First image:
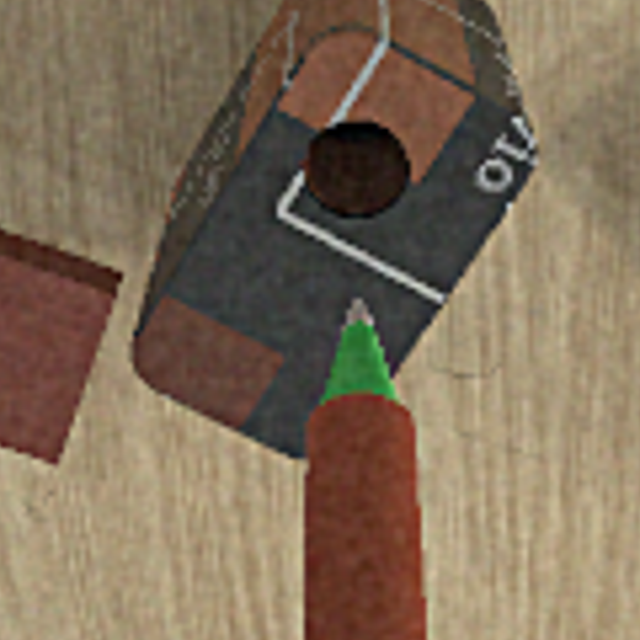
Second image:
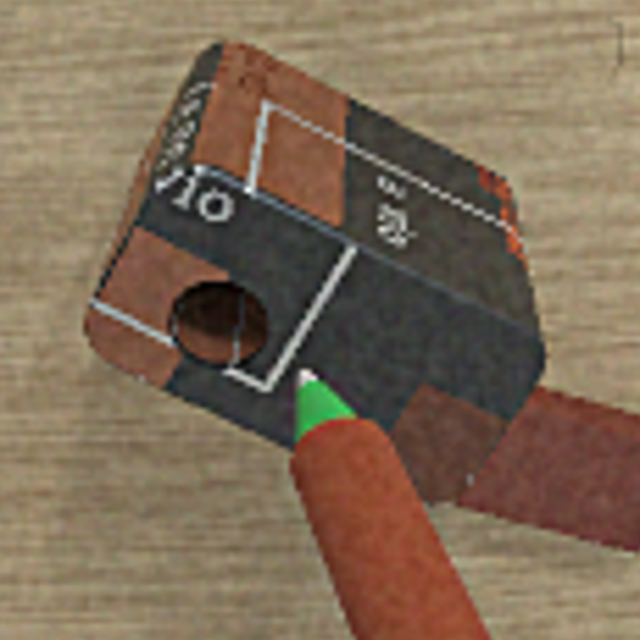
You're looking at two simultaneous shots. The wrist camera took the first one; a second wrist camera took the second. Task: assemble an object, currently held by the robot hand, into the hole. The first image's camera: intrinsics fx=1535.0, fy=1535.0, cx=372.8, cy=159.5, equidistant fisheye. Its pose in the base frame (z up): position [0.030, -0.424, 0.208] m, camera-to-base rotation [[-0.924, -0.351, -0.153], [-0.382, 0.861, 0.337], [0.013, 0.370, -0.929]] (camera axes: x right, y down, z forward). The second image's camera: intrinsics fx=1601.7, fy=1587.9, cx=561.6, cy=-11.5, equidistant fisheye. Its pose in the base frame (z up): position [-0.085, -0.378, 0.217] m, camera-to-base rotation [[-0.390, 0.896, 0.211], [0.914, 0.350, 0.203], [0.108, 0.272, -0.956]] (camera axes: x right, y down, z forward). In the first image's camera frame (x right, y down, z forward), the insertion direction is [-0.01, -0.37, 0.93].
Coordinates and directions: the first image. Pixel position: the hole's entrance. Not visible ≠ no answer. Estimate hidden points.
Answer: (355, 170)
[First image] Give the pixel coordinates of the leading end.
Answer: (358, 302)
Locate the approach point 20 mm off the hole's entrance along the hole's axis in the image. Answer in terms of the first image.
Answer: (356, 244)
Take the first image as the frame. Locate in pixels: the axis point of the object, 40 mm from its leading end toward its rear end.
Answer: (364, 593)
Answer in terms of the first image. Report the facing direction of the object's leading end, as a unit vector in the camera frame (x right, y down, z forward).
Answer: [-0.02, -0.58, 0.82]
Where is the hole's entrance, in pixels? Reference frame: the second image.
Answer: (218, 325)
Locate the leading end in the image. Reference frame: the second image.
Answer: (303, 372)
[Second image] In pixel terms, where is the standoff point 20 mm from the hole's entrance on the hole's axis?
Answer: (203, 411)
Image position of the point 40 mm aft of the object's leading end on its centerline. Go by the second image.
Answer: (392, 575)
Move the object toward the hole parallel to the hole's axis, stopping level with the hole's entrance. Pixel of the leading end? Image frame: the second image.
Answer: (307, 323)
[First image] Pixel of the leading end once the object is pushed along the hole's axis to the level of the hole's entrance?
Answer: (357, 255)
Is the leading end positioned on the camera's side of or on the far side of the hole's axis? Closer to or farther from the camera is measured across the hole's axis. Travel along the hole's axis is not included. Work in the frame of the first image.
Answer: far side
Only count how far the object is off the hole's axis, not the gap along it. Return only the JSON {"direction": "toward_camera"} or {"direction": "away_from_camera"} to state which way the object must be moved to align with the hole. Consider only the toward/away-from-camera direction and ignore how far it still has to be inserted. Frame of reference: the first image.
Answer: {"direction": "toward_camera"}
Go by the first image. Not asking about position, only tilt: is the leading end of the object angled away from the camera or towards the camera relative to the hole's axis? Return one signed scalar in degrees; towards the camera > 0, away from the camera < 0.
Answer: 13
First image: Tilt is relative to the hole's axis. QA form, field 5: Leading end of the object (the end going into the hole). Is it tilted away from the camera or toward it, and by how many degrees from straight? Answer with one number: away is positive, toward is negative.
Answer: -13°
